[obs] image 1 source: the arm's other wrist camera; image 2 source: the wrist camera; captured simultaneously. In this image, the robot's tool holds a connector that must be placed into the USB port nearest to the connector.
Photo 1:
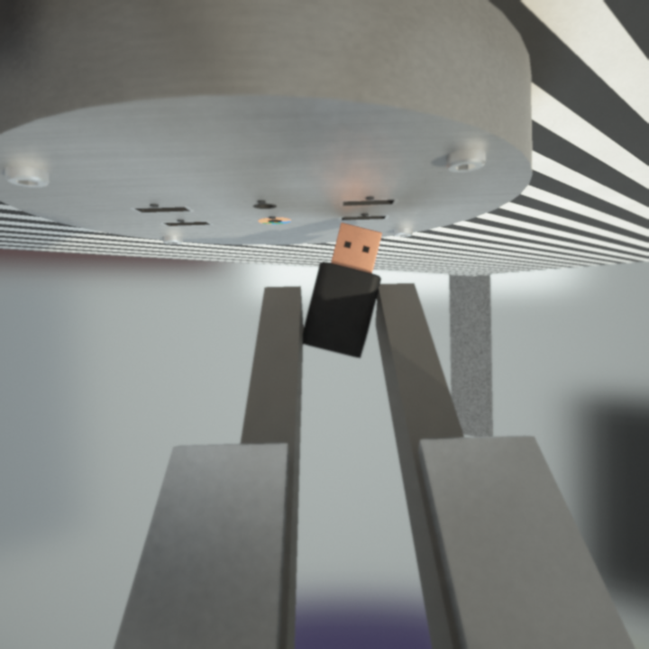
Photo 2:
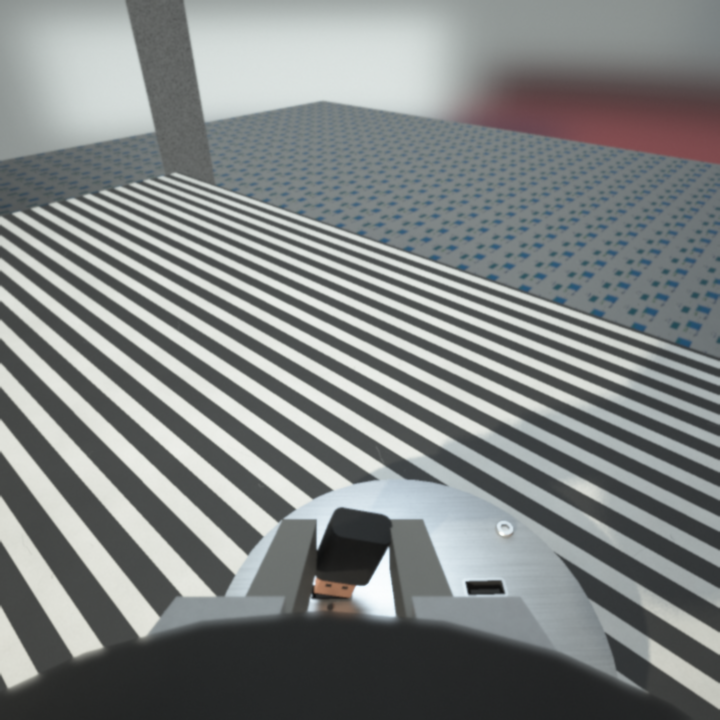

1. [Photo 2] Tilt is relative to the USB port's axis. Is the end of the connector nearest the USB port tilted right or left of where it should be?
left
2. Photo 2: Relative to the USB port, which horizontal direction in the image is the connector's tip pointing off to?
Left
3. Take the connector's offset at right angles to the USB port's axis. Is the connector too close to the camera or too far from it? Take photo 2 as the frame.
Too close
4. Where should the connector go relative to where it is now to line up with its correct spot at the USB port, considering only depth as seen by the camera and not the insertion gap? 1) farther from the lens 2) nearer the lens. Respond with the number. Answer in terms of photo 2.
1
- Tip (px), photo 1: (361, 228)
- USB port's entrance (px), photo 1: (363, 217)
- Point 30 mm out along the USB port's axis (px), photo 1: (366, 322)
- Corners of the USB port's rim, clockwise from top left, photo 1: (341, 216), (386, 215), (384, 219), (341, 220)
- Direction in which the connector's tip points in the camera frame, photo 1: [0.24, -0.97, -0.03]
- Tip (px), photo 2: (332, 588)
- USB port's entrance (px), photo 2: (330, 591)
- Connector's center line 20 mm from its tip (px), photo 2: (348, 555)
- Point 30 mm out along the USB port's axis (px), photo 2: (326, 538)
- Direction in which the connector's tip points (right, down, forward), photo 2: [-0.27, 0.77, 0.58]
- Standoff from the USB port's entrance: 3.2 mm
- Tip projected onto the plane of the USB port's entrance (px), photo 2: (333, 593)
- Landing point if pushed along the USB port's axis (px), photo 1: (360, 217)
